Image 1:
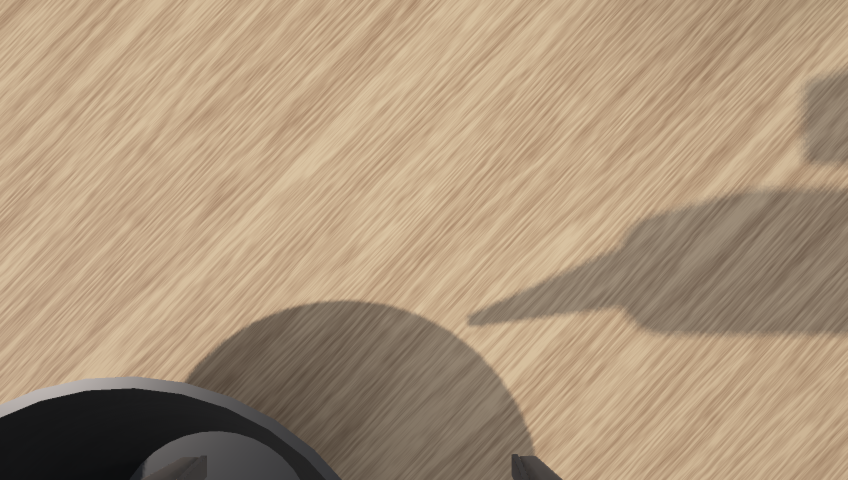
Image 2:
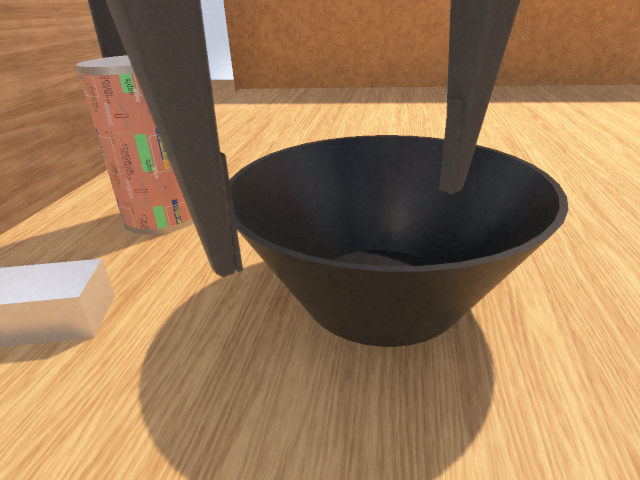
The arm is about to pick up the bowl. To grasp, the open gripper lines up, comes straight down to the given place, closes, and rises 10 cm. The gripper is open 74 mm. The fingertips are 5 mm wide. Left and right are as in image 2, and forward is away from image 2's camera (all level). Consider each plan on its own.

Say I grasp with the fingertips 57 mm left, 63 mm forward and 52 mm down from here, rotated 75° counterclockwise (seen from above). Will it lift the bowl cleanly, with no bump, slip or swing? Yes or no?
No

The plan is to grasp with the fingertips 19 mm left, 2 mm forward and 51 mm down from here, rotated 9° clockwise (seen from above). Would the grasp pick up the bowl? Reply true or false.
false

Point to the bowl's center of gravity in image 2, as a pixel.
[383, 247]

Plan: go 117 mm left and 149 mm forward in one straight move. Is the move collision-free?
Yes.
